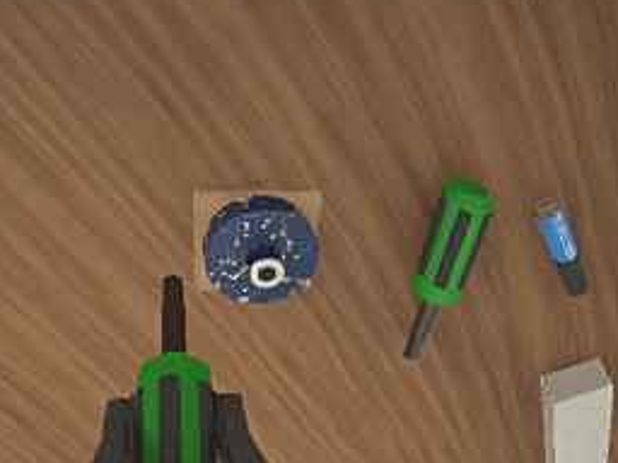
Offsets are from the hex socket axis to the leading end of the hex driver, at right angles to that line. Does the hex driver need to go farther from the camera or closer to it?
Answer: Farther from the camera, by 19.8 mm.
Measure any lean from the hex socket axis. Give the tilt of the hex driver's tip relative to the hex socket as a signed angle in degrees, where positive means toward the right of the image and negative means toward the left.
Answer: +2°
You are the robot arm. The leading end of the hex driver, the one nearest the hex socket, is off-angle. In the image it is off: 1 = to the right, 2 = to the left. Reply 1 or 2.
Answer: 1
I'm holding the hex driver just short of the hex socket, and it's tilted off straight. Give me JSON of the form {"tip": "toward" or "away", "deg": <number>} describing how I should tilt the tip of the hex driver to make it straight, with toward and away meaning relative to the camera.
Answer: {"tip": "away", "deg": 6}
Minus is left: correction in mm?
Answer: 28.6 mm
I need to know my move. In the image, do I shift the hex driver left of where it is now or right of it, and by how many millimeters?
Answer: Right of it, 28.6 mm
